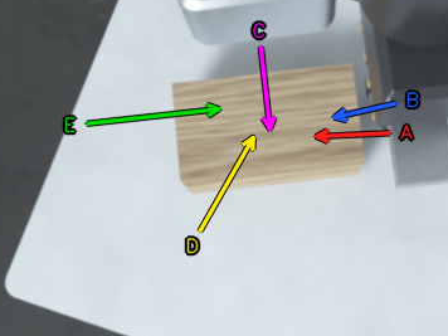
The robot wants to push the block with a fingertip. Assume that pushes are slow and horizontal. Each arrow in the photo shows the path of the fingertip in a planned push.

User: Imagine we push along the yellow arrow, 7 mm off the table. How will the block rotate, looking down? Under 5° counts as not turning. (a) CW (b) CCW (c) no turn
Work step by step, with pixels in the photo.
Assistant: The push goes from [200, 230] to [253, 137].
In the photo, it goes mostly up.
The center of mass is at [269, 131]. Projected to the push's height, it's at [270, 136].
The push's line passes left of the center of mass.
Pushing up, left of the center of mass, turns it clockwise.
Answer: a
